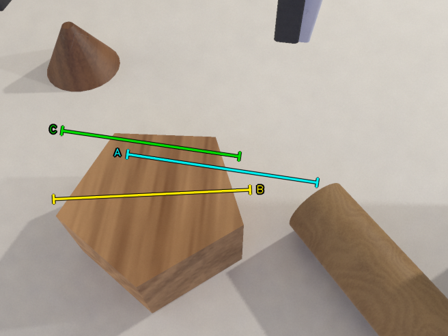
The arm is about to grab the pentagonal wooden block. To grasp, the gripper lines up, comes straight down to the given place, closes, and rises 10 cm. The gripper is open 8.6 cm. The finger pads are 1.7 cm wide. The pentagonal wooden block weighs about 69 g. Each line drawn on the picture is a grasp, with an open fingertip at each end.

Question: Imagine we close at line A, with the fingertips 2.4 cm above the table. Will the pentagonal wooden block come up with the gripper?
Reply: No.
